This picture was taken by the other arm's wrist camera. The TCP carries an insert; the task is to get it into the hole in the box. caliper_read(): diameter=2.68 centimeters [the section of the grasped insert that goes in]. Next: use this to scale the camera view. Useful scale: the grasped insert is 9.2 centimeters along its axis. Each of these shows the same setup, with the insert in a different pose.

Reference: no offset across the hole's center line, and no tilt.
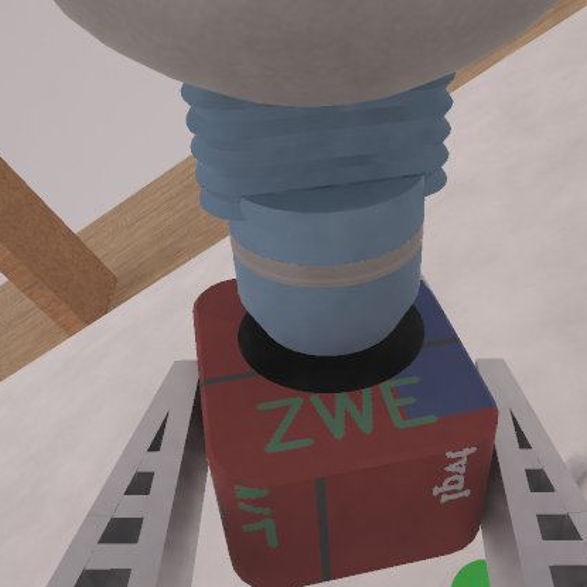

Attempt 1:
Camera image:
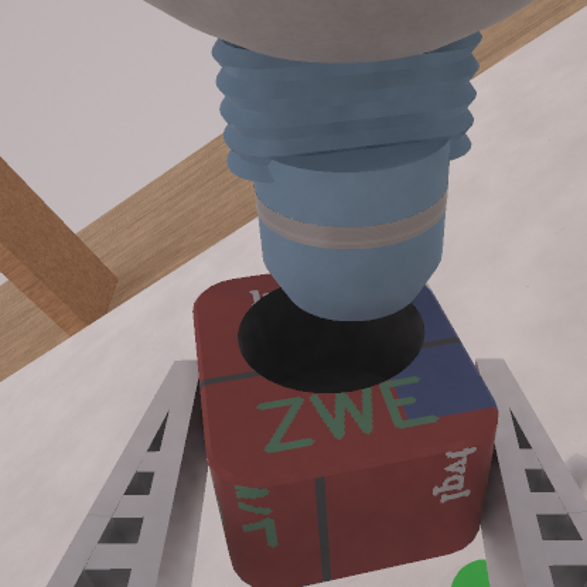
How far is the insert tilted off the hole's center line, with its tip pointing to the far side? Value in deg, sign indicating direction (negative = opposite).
0
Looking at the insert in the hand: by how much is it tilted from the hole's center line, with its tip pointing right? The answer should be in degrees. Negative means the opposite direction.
0
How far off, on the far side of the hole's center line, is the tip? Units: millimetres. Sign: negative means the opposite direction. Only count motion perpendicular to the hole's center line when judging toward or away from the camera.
3.8
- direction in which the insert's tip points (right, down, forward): [0.02, 0.77, 0.63]

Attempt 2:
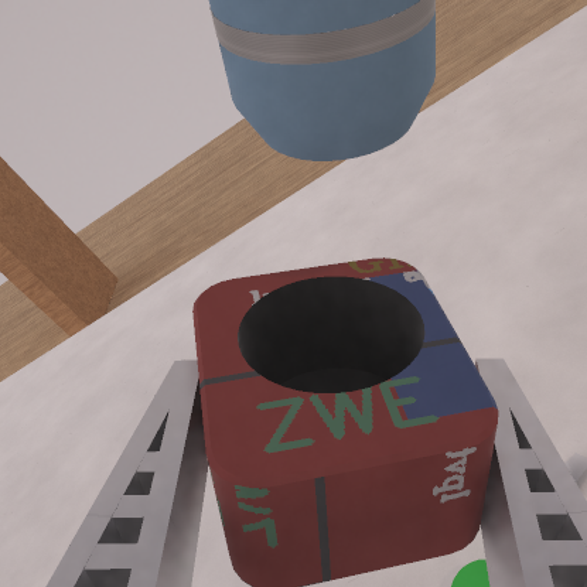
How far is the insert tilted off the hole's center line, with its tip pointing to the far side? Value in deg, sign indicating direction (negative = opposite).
6
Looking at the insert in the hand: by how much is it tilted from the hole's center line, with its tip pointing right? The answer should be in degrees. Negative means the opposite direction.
5
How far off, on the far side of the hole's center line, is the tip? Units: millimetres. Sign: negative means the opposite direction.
7.7
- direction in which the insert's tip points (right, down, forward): [0.10, 0.69, 0.71]

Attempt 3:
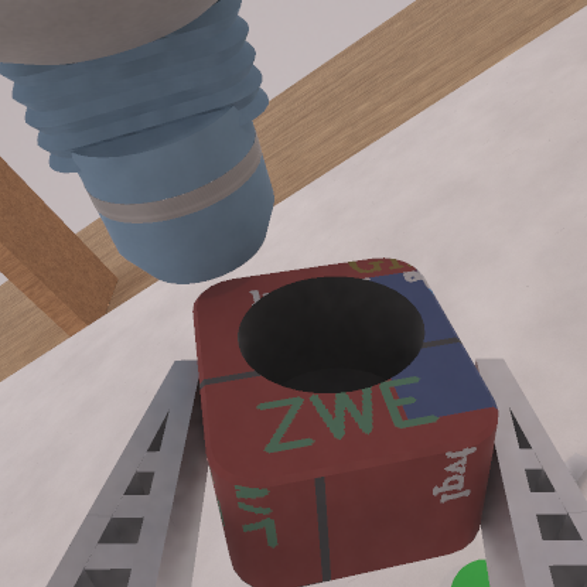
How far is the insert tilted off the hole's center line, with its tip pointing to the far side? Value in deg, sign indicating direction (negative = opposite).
3
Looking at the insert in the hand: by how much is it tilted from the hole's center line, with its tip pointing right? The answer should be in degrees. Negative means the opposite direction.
10
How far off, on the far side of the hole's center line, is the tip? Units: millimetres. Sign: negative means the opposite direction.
18.5
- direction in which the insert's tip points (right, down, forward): [0.18, 0.70, 0.69]

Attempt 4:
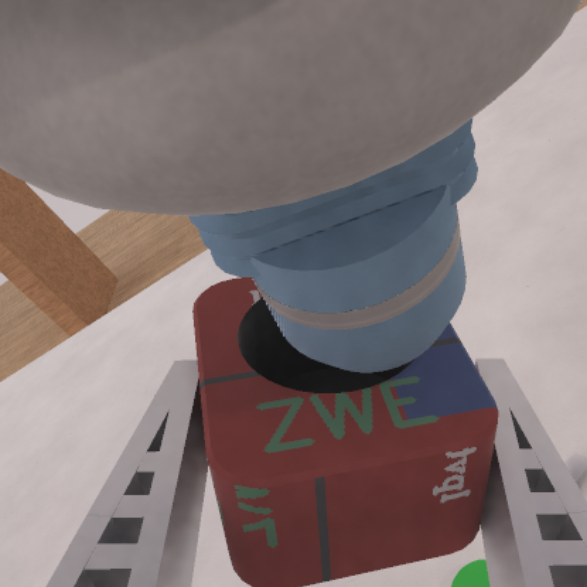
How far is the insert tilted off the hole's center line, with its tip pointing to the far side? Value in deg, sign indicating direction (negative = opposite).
14
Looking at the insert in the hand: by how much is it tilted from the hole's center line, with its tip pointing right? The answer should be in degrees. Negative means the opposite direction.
12
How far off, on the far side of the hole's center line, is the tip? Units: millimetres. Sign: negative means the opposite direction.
-5.4
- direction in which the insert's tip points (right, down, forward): [0.24, 0.58, 0.78]

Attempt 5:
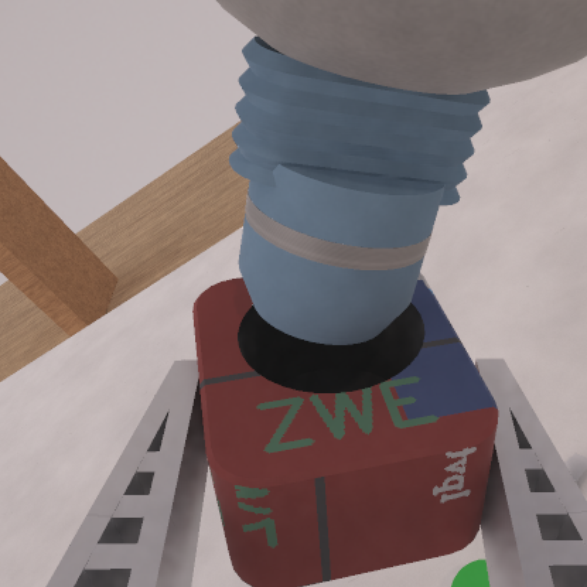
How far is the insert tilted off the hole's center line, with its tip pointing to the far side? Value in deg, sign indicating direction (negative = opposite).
-6
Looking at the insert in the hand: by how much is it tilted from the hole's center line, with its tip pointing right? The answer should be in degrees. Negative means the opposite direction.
-13
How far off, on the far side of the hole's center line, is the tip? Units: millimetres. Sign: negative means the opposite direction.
2.0
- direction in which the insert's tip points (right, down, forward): [-0.20, 0.83, 0.52]

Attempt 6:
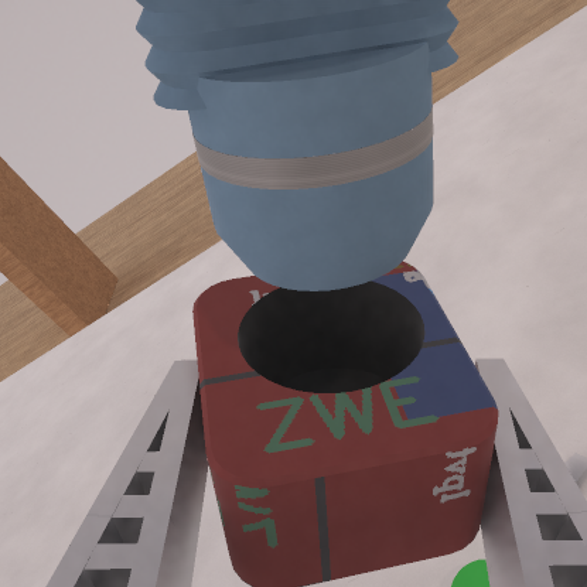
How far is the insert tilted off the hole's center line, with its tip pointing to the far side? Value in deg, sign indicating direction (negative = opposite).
-3
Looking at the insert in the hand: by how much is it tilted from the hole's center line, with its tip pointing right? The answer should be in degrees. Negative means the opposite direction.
4
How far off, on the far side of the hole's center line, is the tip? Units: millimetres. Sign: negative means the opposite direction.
-9.2
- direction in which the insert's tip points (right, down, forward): [0.09, 0.80, 0.59]

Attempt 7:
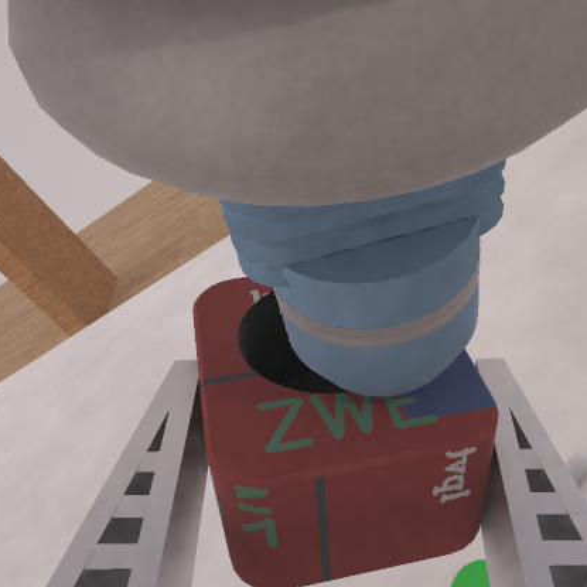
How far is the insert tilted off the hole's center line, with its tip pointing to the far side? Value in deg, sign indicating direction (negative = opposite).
9
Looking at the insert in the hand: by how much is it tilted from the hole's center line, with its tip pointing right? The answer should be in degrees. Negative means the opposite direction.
6
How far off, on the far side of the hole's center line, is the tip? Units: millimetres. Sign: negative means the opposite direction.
-6.4
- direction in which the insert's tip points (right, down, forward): [0.13, 0.66, 0.74]
